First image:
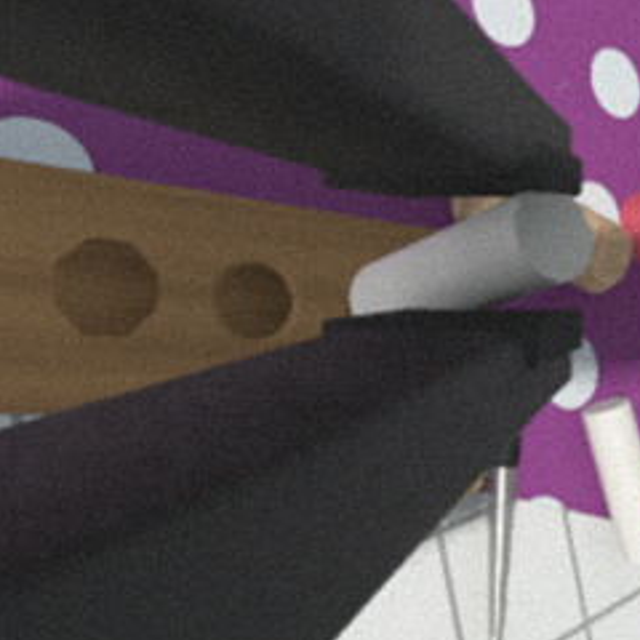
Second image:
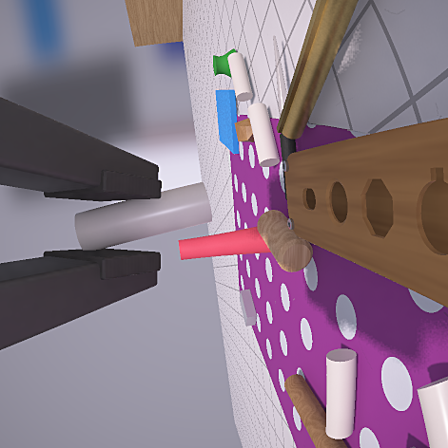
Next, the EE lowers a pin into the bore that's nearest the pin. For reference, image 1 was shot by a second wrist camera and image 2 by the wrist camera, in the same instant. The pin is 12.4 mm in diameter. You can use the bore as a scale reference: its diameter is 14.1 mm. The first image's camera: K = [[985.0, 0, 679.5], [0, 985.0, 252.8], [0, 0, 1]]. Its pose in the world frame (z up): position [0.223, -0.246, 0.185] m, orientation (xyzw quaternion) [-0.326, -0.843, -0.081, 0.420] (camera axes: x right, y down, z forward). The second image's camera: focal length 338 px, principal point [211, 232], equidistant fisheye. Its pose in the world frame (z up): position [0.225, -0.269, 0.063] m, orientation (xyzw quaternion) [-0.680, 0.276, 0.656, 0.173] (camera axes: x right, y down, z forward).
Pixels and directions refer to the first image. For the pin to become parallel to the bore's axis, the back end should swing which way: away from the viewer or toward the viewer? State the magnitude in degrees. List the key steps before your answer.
If it were straight, the pin would be seen about 34° from end-on
It's seen about 33° from end-on
Its back end leans 34 - 33 = 1° toward the viewer, so its tip points away from the viewer
Answer: Away, 1°
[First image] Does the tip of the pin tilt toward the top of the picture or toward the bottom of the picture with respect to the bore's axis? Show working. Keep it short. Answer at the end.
Tip at [387, 301]
30 mm back along its center line: [508, 251]
If it were straight, that would be at [518, 277]
The difference has a component of 27.2 px toward the top of the picture
At about 7.59 px/mm, that's 27.2 / 7.59 = 3.6 mm
Its back end leans asin(3.6 / 30) = 7° that way, so its tip points toward the bottom of the picture
Answer: Down
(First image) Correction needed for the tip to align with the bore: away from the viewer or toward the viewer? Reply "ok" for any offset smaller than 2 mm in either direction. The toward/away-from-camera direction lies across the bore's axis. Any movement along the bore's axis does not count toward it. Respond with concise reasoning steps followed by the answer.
The first image: tip at [387, 301], bore at [258, 300]
The second image: tip at [206, 201], bore at [336, 202]
Let g be the gap along the axis, d the offset away from the first image's camera, and s the offset downward in the first image
s ≈ 4.5 mm
In the first image it looks 17.5 mm out along the axis: 0.46 g + 0.89 d - 0.02 s = 17.5
In the second image it looks 38.0 mm out along the axis: 0.9 g + 0.43 d + 0.07 s = 38.0
Solving: g = 43.1 mm, d = -2.5 mm
Answer: Away
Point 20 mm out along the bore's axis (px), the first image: [316, 287]
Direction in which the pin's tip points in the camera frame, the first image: [-0.72, 0.25, 0.65]
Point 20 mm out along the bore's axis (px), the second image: [280, 208]
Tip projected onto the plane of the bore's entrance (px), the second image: [336, 187]
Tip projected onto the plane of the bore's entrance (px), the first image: [249, 327]
